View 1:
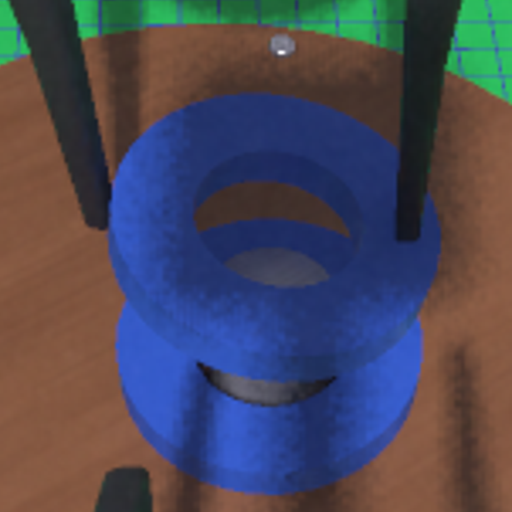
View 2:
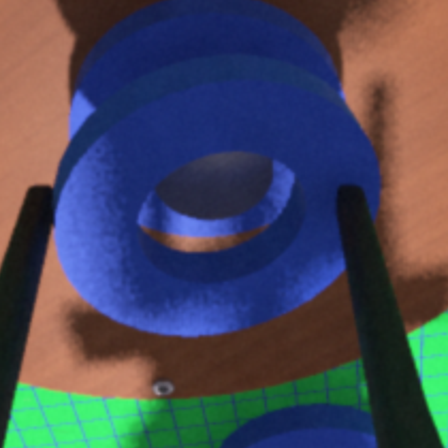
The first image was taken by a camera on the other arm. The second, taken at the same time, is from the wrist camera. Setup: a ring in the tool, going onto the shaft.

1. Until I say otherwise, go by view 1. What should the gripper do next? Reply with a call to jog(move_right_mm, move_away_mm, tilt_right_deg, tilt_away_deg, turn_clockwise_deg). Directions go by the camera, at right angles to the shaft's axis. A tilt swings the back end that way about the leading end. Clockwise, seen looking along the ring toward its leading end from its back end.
jog(0.1, -5.0, -8, -1, 0)
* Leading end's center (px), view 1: (271,245)
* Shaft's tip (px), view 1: (271,299)
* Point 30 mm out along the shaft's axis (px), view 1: (273,201)
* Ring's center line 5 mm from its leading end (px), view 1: (276,229)
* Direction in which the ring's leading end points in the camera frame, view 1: [-0.21, 0.56, 0.80]
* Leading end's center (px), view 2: (213,190)
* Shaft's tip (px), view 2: (212,175)
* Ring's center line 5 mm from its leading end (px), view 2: (218,207)
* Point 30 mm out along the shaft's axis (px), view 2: (222,282)
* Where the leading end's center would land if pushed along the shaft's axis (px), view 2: (210,156)
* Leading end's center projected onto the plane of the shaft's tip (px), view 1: (271,278)
